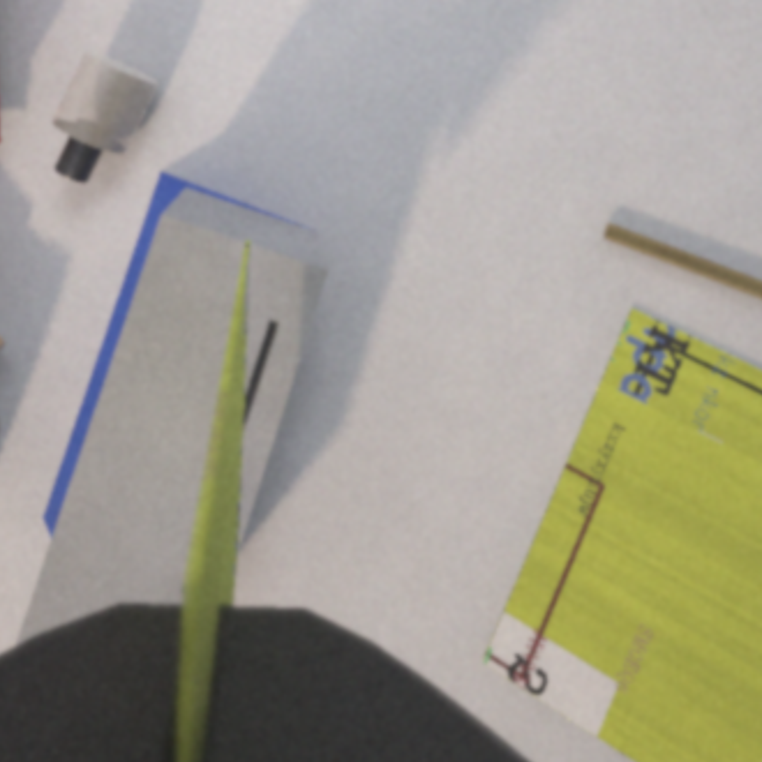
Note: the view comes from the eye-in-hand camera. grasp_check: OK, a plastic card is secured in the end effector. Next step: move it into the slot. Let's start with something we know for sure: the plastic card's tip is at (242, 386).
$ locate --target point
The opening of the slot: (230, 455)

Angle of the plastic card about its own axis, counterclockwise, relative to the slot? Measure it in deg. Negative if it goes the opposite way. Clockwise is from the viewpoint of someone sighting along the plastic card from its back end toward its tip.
+16
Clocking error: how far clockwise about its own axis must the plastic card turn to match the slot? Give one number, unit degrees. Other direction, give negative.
+16
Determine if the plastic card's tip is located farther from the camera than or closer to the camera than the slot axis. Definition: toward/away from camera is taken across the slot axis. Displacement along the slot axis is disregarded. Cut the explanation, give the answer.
Closer
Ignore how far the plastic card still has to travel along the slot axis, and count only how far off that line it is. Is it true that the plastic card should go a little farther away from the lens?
Yes
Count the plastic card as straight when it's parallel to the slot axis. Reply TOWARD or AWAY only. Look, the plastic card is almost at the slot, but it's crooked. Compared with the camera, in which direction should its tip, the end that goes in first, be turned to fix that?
AWAY
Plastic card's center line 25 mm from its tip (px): (234, 463)
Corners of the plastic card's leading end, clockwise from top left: (245, 247), (250, 247), (239, 526), (234, 525)
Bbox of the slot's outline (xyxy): [181, 320, 279, 594]
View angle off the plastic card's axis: 25°
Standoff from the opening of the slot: 10.2 mm
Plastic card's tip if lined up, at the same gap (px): (227, 484)
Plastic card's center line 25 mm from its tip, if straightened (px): (234, 456)
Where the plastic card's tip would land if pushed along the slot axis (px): (245, 364)
